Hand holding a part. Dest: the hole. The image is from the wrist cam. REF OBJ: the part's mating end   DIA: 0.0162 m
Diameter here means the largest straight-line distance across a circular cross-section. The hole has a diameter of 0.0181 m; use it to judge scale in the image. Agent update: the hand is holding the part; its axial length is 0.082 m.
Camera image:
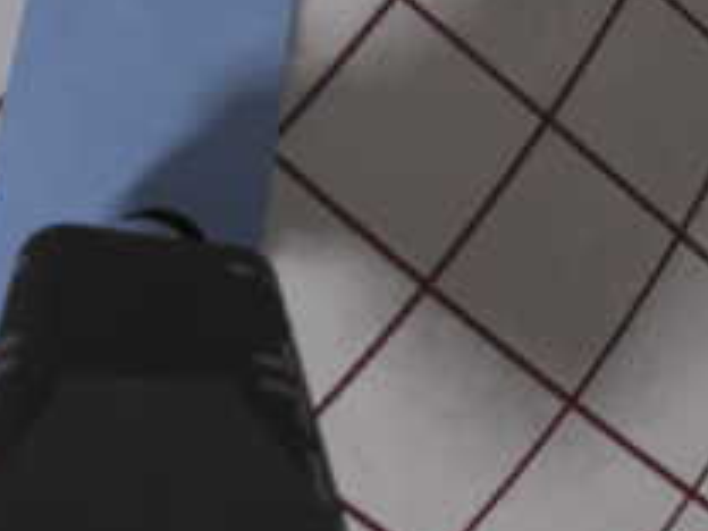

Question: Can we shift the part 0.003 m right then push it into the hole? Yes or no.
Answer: No. Swing the part's tail end 29 degrees up in the image, pivoting on its tip. Then make that move, and push it straight in.
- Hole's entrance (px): (156,261)
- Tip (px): (139,261)
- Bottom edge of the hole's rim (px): (156,314)
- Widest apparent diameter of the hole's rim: 112 px
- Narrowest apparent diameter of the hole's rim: 106 px
